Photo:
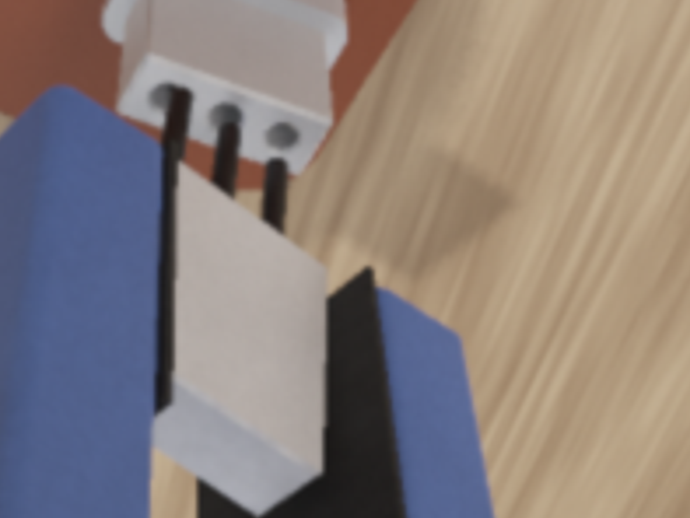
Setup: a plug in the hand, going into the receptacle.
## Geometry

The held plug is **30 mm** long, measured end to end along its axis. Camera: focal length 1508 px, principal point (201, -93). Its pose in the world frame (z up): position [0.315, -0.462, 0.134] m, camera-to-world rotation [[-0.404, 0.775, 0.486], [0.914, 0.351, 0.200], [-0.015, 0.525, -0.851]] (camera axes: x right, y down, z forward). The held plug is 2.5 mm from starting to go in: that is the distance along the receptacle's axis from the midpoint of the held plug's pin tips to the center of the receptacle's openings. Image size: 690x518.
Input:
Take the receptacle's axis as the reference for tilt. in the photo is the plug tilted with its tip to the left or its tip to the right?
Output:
right

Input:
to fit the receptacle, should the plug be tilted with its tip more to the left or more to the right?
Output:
left

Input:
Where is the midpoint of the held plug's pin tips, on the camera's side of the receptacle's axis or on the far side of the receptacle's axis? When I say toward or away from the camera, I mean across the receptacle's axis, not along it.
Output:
Camera's side

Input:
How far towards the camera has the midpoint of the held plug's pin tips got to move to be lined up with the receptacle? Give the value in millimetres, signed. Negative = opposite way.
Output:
-0.8

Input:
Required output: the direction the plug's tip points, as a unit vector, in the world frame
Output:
[0.00, 0.08, -1.00]

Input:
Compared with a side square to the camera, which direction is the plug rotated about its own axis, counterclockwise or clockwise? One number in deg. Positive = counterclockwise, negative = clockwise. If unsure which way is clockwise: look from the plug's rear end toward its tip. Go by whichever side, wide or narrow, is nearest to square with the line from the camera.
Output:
-35.4

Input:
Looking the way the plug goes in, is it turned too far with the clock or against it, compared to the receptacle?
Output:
With it

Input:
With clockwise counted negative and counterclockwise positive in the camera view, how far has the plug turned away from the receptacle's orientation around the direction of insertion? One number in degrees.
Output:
-16.4°

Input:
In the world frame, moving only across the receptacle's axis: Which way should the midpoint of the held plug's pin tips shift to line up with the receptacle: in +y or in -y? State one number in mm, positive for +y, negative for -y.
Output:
0.0

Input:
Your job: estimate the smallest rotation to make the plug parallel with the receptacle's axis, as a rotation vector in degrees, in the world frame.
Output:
[-5, 0, 0]

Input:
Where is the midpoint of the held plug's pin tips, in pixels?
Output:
(229, 131)

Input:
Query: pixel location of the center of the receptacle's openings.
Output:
(225, 119)

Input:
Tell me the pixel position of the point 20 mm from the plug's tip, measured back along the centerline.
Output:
(207, 312)

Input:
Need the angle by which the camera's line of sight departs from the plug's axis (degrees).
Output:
38.4

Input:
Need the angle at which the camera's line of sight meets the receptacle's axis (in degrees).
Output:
39.7

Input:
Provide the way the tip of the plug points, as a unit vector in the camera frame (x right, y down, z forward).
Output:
[0.09, -0.50, 0.86]

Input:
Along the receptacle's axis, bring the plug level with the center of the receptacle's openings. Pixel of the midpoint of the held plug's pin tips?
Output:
(229, 111)

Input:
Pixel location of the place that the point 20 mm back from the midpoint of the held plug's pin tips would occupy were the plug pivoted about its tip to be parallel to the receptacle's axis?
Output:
(230, 320)
